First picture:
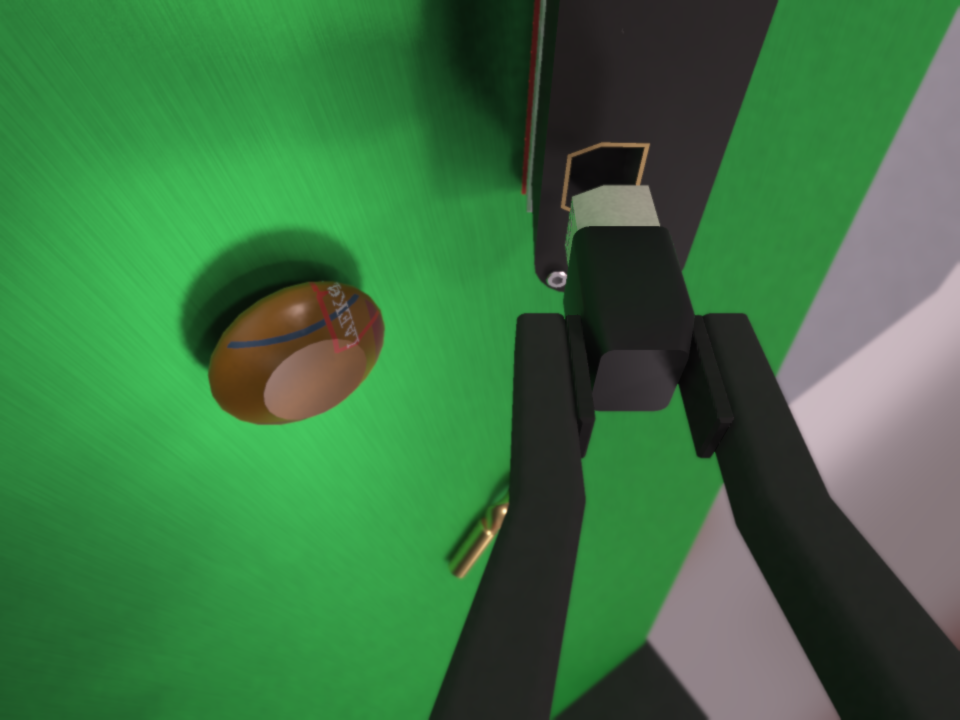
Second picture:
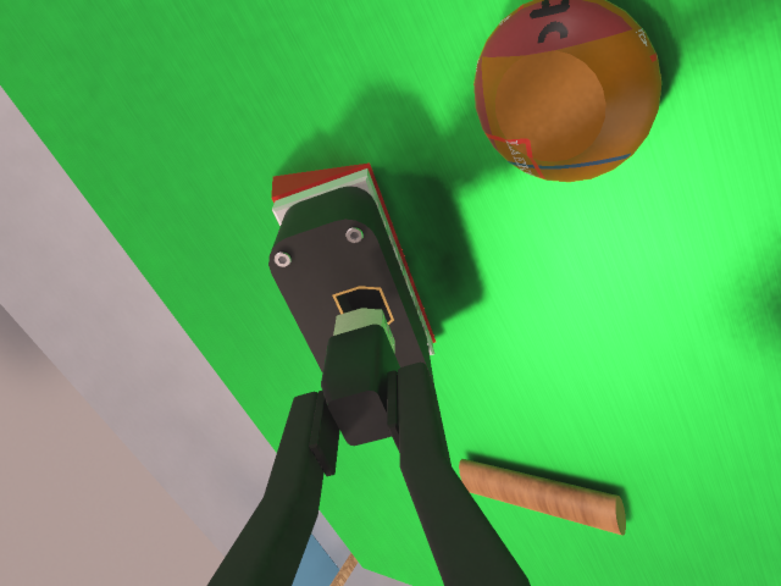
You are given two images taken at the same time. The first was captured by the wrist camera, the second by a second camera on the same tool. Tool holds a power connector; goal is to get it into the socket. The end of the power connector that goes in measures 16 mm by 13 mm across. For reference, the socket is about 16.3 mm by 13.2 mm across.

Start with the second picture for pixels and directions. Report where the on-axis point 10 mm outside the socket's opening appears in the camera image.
(364, 328)

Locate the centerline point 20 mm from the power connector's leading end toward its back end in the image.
(364, 374)

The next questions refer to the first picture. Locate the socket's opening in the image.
(602, 183)

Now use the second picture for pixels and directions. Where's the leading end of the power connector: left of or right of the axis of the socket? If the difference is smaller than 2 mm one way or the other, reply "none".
none

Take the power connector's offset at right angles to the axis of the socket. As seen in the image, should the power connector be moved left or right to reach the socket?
Left

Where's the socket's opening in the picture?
(365, 311)

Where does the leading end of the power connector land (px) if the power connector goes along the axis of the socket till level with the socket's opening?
(367, 310)

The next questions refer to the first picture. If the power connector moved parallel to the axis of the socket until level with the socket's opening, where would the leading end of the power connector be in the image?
(597, 182)

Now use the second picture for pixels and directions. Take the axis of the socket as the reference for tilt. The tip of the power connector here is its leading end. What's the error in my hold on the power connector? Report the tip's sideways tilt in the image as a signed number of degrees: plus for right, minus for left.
2°

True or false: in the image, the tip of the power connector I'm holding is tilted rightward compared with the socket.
True

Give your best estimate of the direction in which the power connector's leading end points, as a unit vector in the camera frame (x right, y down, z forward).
[0.00, -0.50, 0.87]

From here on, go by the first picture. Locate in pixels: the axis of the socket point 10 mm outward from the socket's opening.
(607, 215)

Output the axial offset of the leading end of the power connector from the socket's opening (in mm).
11.6

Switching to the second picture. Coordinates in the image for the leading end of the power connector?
(367, 330)

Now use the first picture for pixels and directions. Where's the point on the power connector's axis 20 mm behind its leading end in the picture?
(619, 299)

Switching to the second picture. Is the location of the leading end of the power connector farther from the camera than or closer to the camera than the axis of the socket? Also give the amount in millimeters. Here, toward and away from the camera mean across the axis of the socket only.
0.3 mm closer

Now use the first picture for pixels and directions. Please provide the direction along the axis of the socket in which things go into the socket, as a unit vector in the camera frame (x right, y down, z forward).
[0.03, -0.77, 0.64]

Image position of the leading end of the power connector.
(603, 220)

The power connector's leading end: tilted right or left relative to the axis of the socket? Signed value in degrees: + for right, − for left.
-2
